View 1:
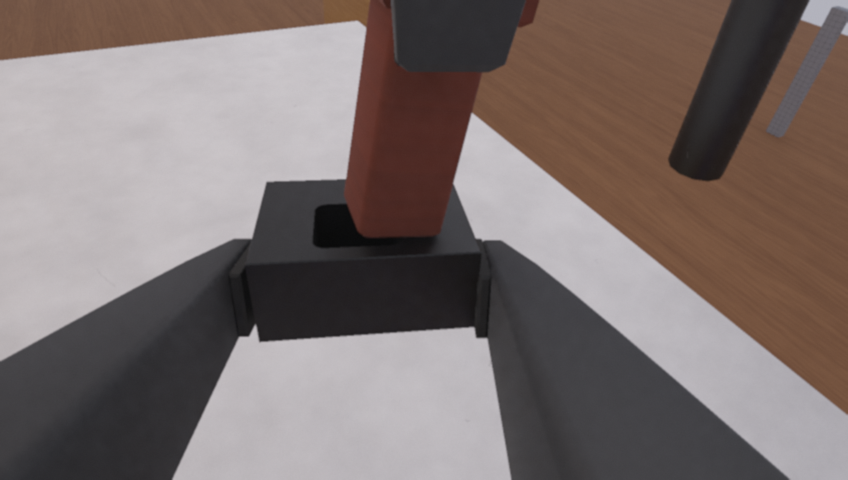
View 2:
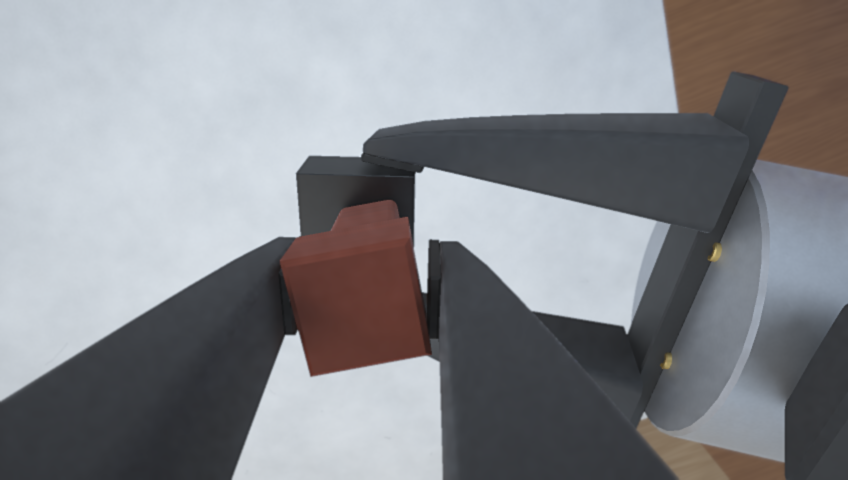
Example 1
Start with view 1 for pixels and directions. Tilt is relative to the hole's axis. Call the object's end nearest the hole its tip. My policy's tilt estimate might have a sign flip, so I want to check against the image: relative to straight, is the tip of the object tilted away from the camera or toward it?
The tip is tilted away from the camera.

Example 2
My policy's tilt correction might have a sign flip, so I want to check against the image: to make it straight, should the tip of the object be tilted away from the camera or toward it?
The tip should be tilted toward the camera.

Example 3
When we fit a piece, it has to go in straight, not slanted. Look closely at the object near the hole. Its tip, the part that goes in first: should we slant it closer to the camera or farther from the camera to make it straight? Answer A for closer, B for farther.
A

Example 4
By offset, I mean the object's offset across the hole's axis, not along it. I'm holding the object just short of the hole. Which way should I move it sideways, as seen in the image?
Left.

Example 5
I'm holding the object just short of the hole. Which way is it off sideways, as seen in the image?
Right.

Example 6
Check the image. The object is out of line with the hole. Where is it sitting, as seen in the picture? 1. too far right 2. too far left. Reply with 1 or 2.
1

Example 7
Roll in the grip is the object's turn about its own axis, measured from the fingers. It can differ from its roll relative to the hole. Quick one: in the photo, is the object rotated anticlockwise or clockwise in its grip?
It's rotated anticlockwise in its grip.

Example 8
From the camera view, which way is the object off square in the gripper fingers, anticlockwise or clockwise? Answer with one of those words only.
anticlockwise

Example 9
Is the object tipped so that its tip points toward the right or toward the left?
Its tip points toward the left.

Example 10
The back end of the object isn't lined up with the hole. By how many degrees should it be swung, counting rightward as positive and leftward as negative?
-10°

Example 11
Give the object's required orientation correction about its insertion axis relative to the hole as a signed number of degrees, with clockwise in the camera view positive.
11°
